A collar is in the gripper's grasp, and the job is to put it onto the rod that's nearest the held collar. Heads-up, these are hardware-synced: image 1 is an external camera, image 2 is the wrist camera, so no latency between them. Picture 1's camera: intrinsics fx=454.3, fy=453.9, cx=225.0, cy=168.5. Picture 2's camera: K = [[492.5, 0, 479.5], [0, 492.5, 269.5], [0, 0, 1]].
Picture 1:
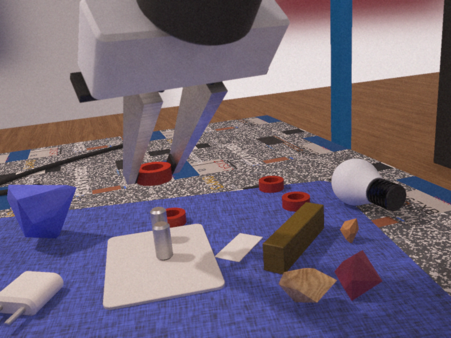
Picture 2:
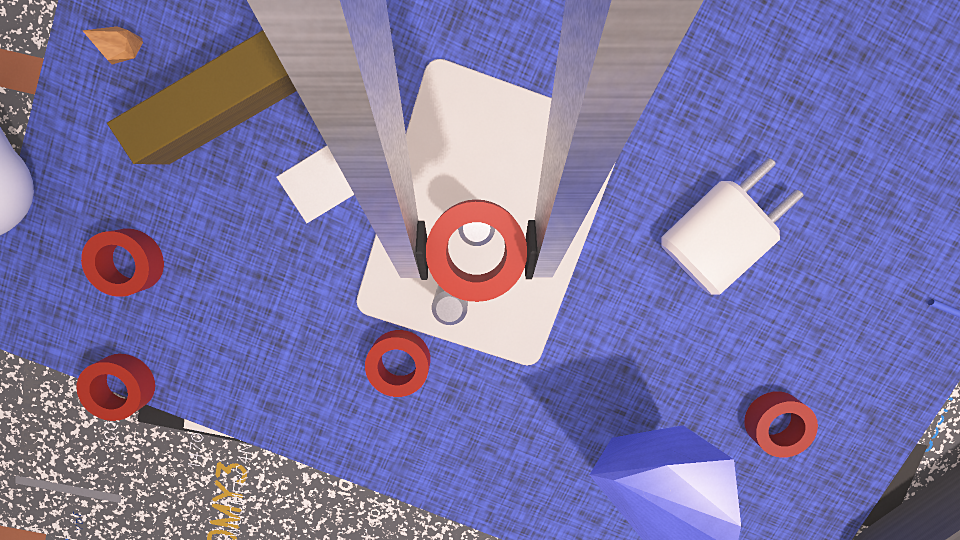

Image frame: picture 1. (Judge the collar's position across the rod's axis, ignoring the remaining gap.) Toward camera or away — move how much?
1.1 mm toward the camera.
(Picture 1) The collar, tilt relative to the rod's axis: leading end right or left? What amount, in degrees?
0°
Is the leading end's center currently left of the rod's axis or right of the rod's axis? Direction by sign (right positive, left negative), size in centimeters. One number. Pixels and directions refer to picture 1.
-0.03
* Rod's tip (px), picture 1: [160, 224]
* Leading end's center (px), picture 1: [154, 179]
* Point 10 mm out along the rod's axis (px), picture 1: [159, 212]
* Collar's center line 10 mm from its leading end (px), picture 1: [152, 168]
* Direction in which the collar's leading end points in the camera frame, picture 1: [0.08, 0.95, 0.31]
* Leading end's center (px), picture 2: [476, 246]
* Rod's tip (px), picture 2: [476, 228]
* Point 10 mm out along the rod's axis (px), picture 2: [476, 231]
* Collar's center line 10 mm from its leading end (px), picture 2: [476, 252]
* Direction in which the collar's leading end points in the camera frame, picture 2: [-0.01, -0.20, 0.98]
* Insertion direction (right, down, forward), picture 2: [-0.01, -0.20, 0.98]
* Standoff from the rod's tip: 3.86 cm
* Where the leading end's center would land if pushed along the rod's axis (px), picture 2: [476, 231]
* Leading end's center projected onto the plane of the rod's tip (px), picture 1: [160, 223]
